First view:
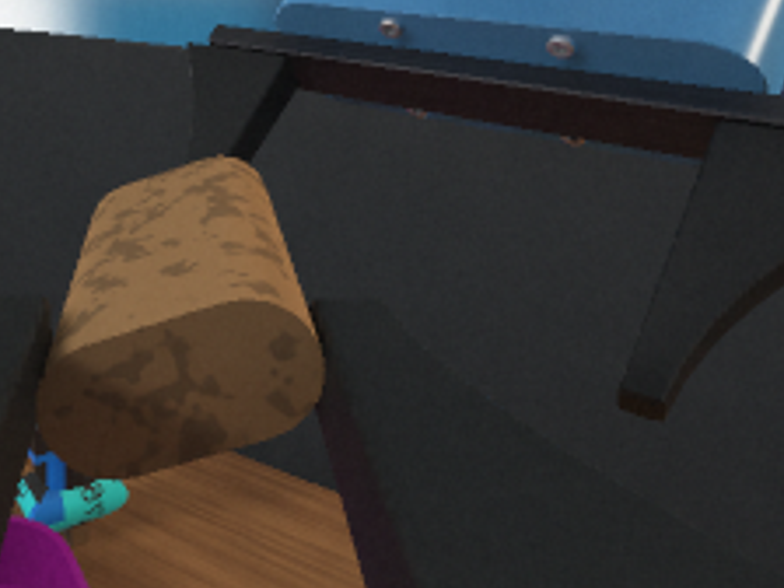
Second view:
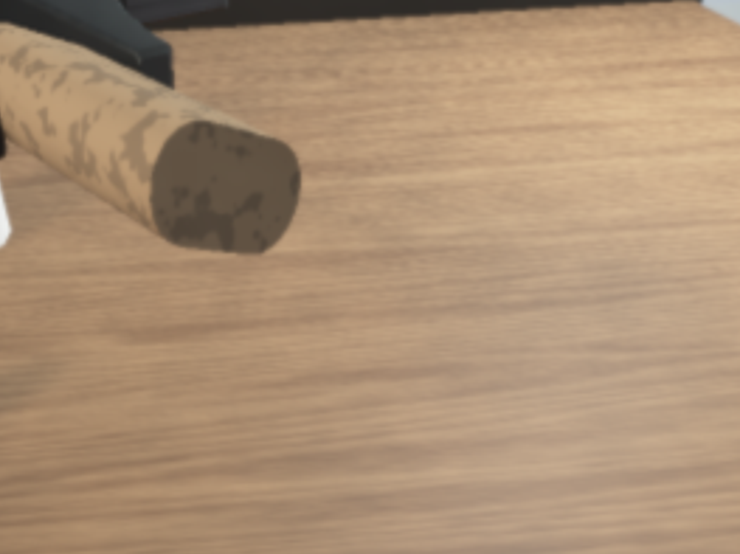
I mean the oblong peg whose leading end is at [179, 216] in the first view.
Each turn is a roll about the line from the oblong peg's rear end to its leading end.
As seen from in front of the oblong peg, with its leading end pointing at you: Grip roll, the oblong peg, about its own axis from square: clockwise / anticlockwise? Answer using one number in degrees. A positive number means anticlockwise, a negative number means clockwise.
-19
